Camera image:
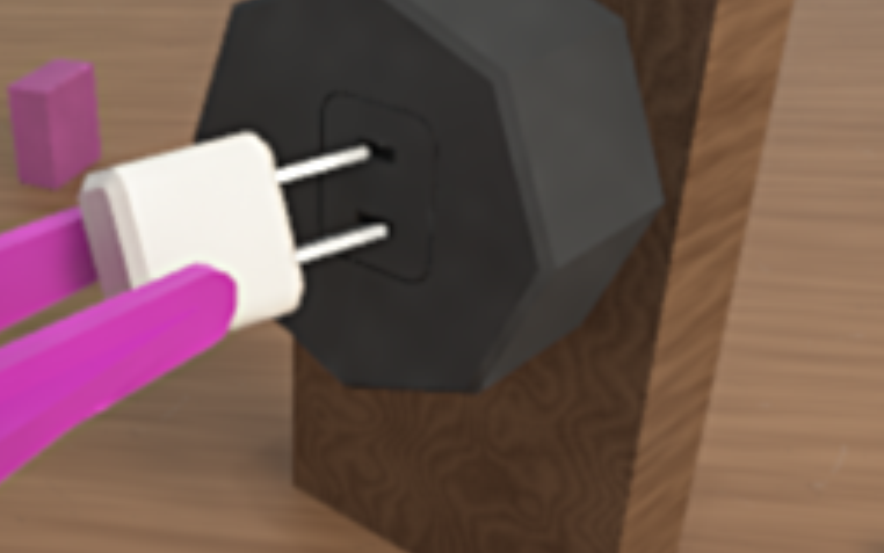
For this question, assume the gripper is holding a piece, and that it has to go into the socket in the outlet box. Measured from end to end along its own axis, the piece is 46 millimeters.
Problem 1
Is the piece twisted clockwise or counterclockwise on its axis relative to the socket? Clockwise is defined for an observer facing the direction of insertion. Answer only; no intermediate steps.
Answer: Counterclockwise

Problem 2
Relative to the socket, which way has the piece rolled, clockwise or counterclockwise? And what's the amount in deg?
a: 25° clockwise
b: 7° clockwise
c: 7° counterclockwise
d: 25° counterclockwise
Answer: d
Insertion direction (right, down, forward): [0.75, -0.38, 0.54]
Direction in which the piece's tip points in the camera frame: [0.89, -0.28, 0.37]

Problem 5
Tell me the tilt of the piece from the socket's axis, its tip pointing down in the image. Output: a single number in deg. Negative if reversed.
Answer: 8

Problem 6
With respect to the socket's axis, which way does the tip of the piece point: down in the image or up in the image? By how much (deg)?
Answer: Down, 8°

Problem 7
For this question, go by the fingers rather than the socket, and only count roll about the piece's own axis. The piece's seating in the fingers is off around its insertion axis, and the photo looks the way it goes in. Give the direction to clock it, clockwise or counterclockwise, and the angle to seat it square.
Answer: clockwise, 25°

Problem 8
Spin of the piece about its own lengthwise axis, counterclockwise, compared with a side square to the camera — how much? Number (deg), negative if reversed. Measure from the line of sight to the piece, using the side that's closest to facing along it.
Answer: -5

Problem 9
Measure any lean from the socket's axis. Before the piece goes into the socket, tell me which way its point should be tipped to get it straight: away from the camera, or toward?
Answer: Away

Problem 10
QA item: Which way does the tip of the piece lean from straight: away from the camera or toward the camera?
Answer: The tip leans 11° toward the camera.
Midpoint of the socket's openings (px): (374, 188)

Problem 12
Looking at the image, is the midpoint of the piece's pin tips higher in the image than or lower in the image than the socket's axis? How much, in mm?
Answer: 0 mm

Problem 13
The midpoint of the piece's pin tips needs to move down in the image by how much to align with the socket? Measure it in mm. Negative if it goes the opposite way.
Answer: 0
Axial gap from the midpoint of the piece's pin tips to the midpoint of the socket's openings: 2 mm
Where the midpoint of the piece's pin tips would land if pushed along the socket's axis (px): (373, 188)

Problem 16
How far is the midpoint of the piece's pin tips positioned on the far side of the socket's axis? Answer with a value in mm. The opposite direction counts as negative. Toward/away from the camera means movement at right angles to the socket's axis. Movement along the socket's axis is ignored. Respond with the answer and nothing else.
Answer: 0
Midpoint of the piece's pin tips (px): (366, 192)
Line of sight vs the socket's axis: 45°
